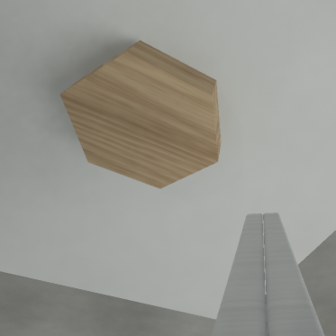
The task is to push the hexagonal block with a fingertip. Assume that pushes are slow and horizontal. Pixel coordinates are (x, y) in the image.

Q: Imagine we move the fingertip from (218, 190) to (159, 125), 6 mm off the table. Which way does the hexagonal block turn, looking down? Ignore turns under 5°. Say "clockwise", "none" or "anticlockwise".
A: none
